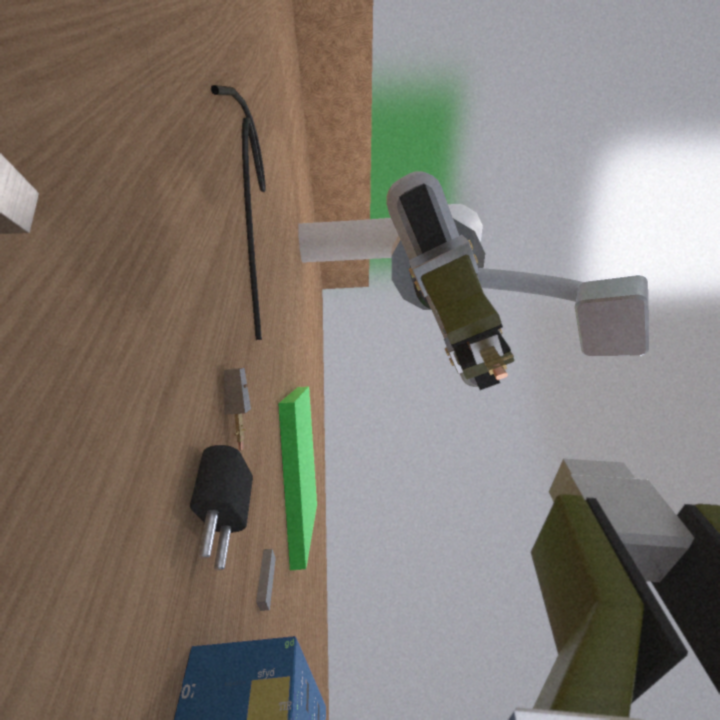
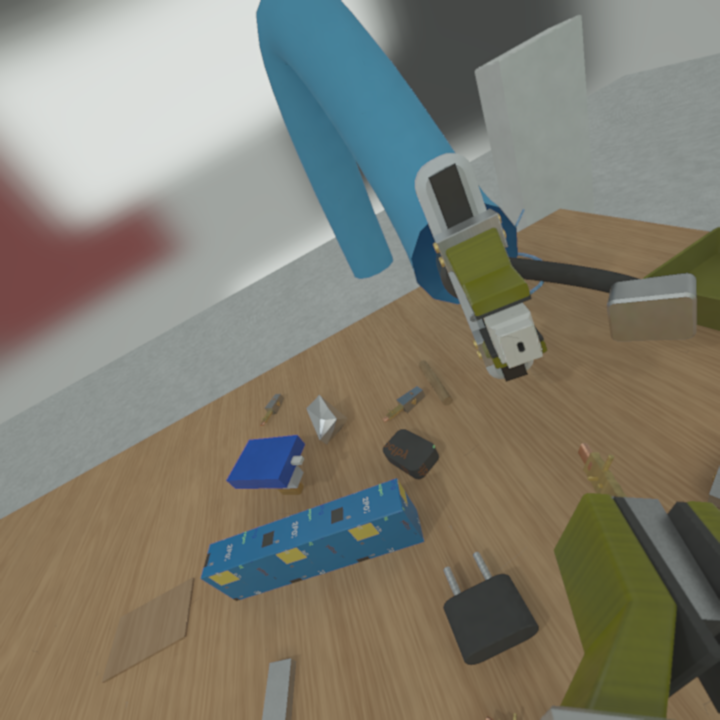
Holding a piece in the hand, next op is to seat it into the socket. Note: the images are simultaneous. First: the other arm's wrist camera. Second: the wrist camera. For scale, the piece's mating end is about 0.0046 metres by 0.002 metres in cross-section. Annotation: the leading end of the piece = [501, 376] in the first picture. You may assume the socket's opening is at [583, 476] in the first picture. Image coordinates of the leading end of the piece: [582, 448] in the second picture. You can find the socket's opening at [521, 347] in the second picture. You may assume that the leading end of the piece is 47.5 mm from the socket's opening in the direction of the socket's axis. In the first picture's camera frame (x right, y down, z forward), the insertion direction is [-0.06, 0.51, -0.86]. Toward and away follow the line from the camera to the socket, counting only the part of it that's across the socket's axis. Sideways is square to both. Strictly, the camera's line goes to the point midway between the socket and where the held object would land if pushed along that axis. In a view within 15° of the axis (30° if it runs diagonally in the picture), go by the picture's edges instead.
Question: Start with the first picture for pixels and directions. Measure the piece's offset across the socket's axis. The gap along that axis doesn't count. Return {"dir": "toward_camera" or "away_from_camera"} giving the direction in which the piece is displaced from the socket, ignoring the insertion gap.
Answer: {"dir": "toward_camera"}
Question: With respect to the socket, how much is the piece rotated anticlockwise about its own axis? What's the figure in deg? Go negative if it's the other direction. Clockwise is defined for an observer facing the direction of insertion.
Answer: -26.6
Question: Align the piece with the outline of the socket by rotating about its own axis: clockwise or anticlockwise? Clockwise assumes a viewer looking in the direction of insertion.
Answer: Anticlockwise
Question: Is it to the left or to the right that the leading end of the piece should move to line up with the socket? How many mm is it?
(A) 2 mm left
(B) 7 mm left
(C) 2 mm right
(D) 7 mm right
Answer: D
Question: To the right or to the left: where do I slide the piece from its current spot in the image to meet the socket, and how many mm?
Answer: To the right, 7 mm
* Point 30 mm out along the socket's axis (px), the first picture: [542, 408]
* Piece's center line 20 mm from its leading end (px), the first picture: [487, 351]
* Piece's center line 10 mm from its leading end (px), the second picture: [599, 476]
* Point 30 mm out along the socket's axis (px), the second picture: [548, 390]
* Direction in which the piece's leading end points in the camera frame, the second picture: [0.08, -0.52, 0.85]
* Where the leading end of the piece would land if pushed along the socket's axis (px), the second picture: [530, 365]
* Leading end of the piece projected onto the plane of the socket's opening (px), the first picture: [550, 471]
